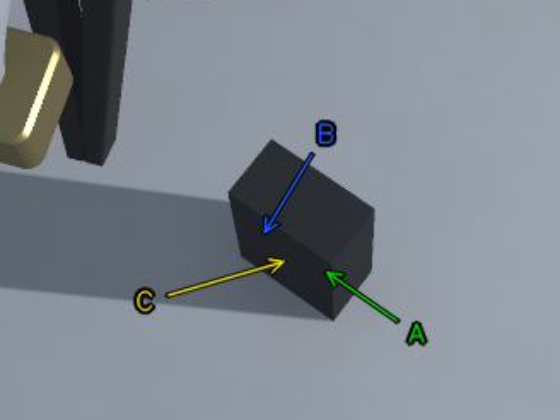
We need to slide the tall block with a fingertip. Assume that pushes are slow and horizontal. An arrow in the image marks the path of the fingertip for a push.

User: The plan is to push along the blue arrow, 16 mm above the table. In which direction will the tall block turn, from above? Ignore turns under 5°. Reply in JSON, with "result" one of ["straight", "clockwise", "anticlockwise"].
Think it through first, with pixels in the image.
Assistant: The push goes from (312, 154) to (264, 232).
In the image, it goes mostly down.
The center of mass is at (303, 234). Projected to the push's height, it's at (305, 252).
The push's line passes left of the center of mass.
Pushing down, left of the center of mass, turns it counterclockwise.
Answer: {"result": "anticlockwise"}
